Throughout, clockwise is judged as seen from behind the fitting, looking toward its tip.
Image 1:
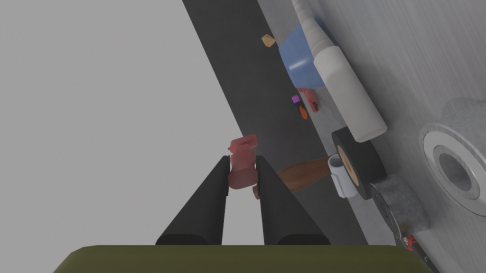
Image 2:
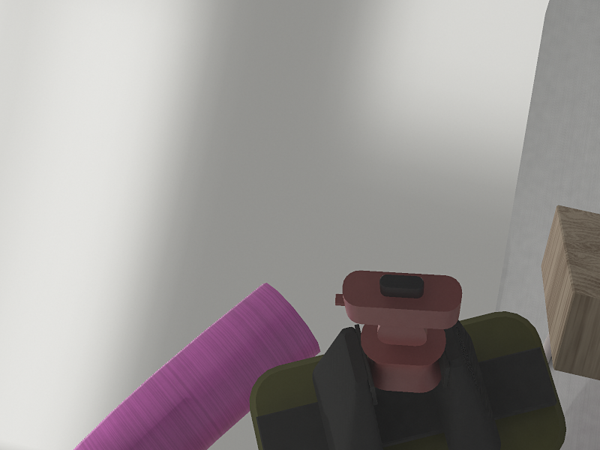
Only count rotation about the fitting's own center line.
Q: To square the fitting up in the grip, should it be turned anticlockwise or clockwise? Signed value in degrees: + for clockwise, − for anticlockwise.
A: 18
